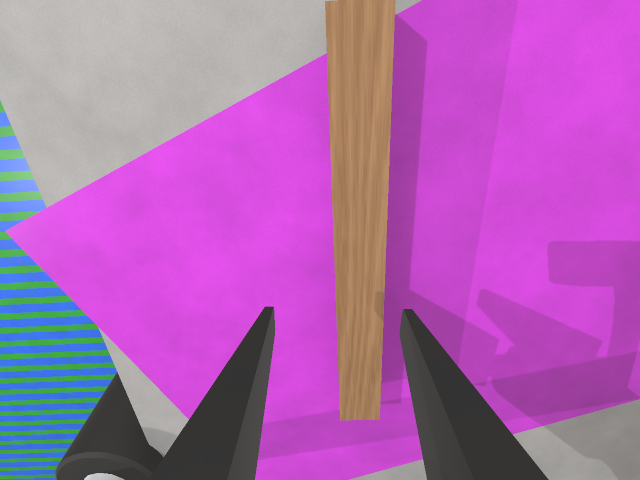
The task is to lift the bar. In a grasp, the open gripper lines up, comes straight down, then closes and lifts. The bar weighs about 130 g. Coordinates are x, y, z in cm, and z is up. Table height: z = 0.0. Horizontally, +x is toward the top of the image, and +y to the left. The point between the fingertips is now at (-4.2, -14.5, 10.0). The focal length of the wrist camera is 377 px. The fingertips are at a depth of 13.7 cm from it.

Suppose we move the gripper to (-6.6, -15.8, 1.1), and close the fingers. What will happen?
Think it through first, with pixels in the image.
Open fingertips: (316, 255) and (393, 256)
Their height above the table: 1.1 cm
Way in: clear.
The fingers overlap it by 1.9 cm from their tips.
Width at the pads: 2.8 cm
Once gripped, the pads press on it head-on.
Weight: about 130 g
Center of mass: (357, 254), 0.3 cm horizontally from the middle of where it's gripped
The pads can hold that.
Answer: It's held firmly, and lifts cleanly.
